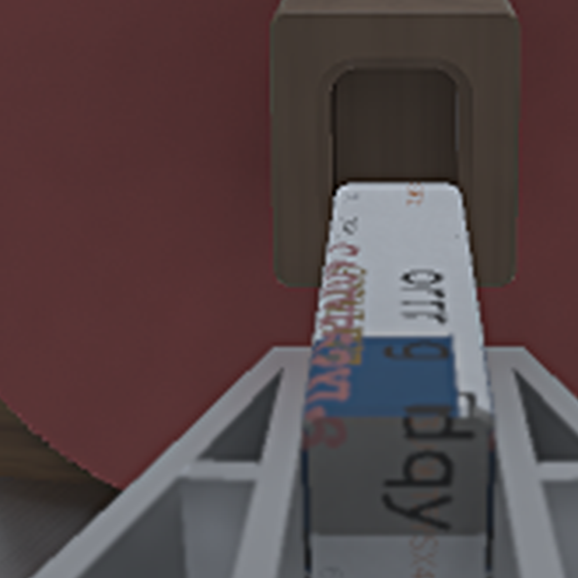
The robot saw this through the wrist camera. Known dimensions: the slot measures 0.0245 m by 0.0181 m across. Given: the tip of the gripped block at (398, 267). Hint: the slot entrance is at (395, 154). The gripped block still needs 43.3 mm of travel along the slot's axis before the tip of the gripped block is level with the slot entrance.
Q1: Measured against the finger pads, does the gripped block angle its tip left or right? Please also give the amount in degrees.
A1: 0°

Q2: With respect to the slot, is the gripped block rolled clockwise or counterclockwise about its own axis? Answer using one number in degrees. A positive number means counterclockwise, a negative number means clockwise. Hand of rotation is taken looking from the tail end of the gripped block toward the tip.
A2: 0

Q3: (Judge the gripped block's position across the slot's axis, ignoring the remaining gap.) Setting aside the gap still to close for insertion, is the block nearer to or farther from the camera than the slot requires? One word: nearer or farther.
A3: farther

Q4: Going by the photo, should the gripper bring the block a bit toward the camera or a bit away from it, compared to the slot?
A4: A bit toward the camera, 1 mm.

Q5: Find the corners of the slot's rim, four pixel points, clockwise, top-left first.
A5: (330, 71), (459, 71), (457, 234), (332, 234)

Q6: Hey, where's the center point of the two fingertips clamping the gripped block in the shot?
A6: (398, 399)

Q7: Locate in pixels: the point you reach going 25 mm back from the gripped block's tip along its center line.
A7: (398, 362)

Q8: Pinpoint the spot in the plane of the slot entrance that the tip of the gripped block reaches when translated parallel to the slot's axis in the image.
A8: (397, 160)
